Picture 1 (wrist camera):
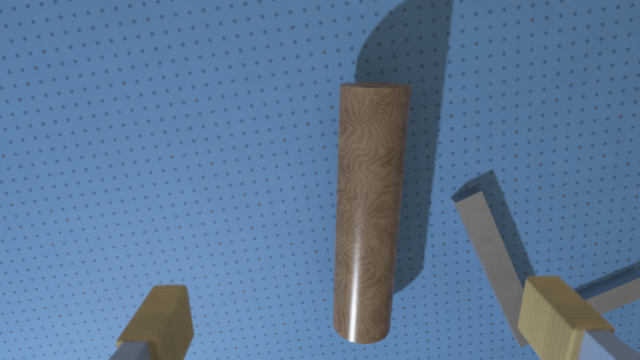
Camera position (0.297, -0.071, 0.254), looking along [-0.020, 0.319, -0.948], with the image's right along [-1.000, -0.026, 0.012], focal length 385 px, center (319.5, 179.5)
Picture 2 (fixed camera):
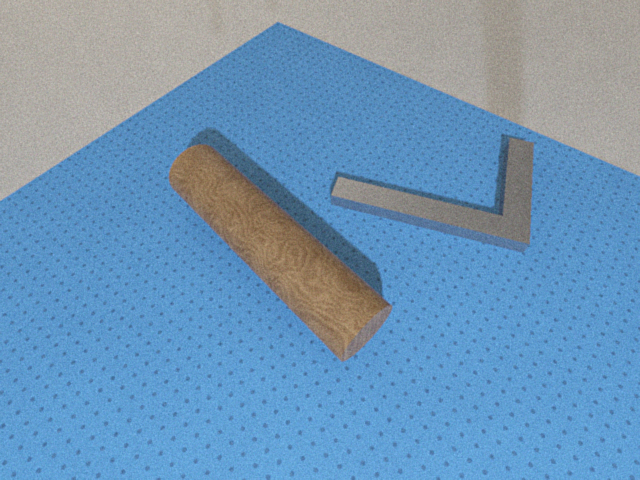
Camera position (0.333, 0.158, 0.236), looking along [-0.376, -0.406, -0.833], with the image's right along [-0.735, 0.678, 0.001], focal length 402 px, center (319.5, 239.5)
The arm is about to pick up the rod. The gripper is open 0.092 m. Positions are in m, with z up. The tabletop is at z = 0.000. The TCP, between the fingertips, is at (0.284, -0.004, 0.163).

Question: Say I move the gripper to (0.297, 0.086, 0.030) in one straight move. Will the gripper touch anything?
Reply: Yes.

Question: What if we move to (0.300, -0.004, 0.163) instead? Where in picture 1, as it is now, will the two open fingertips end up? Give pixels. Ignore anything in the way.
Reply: (134, 309) and (464, 301)

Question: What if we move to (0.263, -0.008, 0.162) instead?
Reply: (266, 297) and (594, 289)
